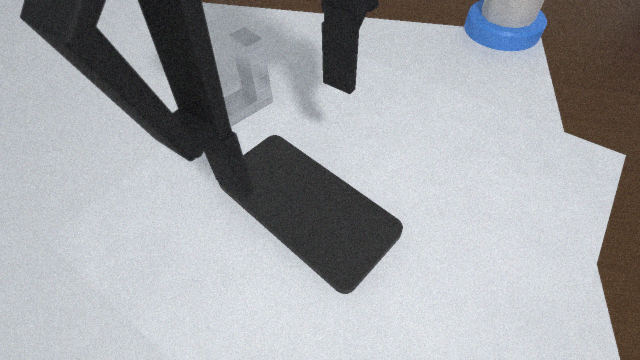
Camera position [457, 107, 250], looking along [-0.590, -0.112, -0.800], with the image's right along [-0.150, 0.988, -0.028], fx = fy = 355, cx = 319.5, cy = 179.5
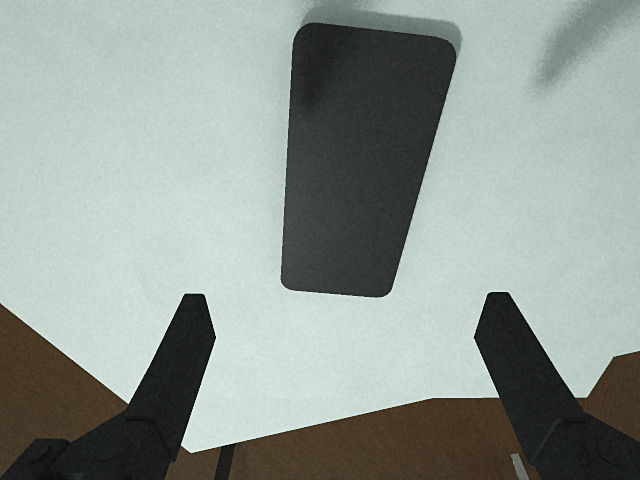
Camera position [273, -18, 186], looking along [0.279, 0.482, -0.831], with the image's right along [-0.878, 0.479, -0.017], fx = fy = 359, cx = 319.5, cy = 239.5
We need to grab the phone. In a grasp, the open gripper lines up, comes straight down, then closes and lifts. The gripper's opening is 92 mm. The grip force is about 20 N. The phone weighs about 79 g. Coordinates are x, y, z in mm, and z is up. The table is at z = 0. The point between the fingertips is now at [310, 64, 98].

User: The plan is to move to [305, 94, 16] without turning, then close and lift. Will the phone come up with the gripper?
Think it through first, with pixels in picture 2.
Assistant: Open fingertips: [290, 242] and [452, 241]
Their height above the table: 16 mm
Way in: clear.
Between the pads: nothing. They close 7 mm short of it.
Answer: No.

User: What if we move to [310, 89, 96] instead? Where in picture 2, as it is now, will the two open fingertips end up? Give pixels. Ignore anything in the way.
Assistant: [253, 353] and [495, 353]

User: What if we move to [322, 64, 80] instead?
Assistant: [198, 293] and [431, 292]
